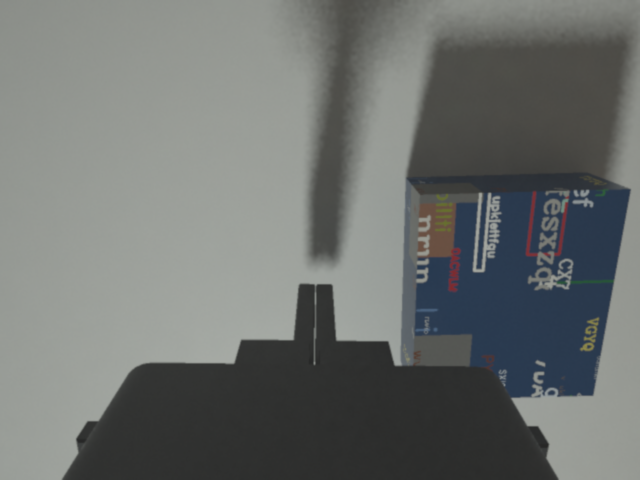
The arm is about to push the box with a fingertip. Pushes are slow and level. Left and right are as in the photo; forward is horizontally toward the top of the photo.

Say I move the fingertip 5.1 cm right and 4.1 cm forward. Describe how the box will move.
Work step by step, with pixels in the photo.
The push goes from [315, 316] to [498, 184].
In the photo, it goes mostly right.
The center of mass is at [499, 286].
The push's line passes above the center of mass.
Pushing right, above the center of mass, turns it clockwise.
Answer: It slides, and turns clockwise by about 35° (seen from above).
